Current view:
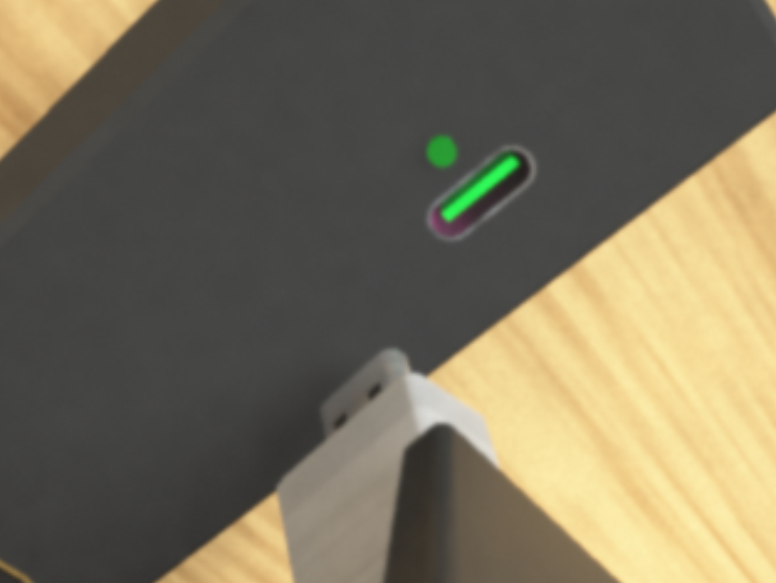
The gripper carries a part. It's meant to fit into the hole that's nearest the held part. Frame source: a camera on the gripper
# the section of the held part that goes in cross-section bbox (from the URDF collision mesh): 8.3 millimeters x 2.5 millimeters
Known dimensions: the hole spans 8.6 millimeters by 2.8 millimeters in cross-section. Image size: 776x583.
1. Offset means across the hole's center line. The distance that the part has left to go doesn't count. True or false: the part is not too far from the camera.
False
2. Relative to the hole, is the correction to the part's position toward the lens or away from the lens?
Toward the lens
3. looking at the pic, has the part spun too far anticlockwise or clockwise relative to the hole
anticlockwise
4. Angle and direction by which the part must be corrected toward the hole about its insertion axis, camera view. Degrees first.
3.5° clockwise
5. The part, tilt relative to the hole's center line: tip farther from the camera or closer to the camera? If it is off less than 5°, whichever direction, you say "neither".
closer
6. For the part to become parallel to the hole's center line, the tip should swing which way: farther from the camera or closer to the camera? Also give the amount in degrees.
9.1° farther
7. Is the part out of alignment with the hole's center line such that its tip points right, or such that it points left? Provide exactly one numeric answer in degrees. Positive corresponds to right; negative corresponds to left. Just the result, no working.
-8.7
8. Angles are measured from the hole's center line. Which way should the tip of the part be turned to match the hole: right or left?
Right
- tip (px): (362, 384)
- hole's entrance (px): (480, 194)
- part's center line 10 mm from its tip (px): (386, 481)
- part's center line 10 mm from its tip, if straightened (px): (362, 466)
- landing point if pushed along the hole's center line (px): (362, 341)
